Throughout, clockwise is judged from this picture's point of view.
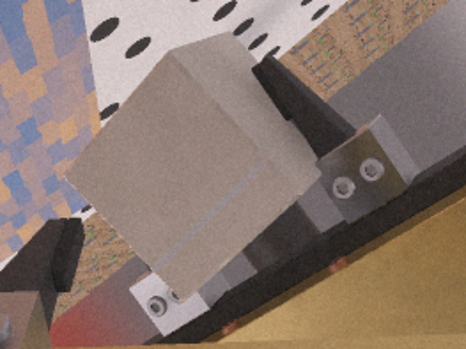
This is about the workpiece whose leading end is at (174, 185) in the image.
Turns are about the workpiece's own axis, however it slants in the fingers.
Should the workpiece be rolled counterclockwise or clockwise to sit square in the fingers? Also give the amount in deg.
clockwise, 8.7°
